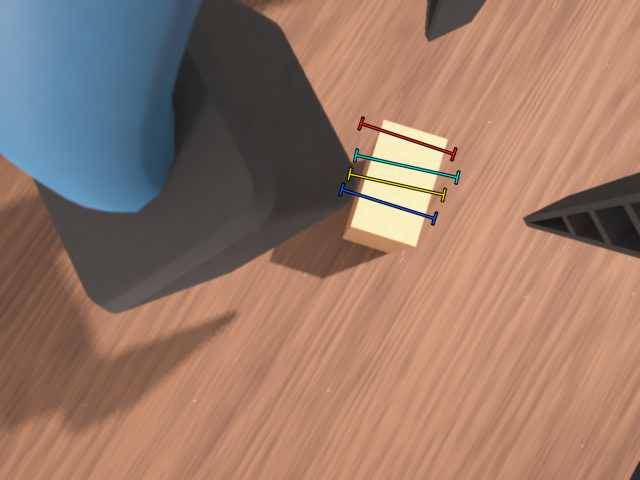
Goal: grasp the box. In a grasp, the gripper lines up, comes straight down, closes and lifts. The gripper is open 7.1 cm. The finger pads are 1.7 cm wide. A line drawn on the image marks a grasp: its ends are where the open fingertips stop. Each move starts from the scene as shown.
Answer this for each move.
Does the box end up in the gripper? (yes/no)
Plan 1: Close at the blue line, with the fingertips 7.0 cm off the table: yes
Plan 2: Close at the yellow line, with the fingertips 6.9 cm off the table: yes
